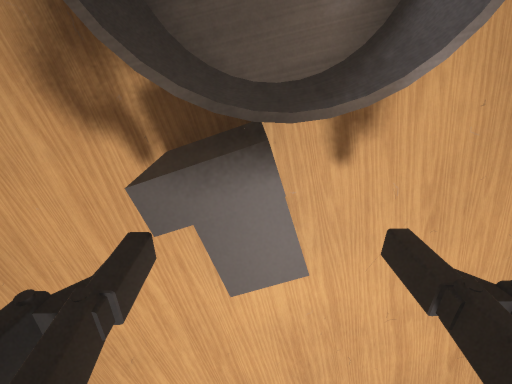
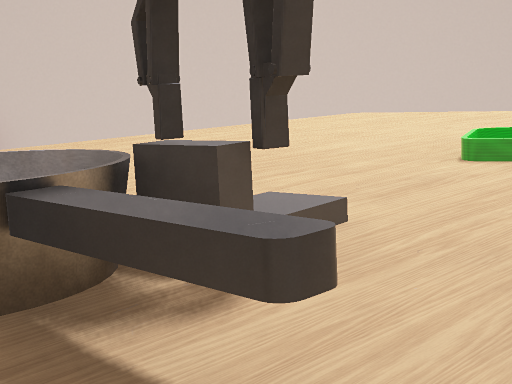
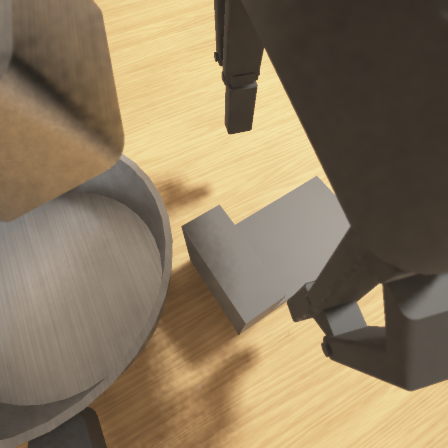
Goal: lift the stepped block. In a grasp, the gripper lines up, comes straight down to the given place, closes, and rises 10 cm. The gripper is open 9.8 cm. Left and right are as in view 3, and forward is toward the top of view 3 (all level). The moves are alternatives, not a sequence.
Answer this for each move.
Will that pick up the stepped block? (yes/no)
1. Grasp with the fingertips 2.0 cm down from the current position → no
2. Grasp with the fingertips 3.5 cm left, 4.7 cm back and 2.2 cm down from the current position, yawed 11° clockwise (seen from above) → no
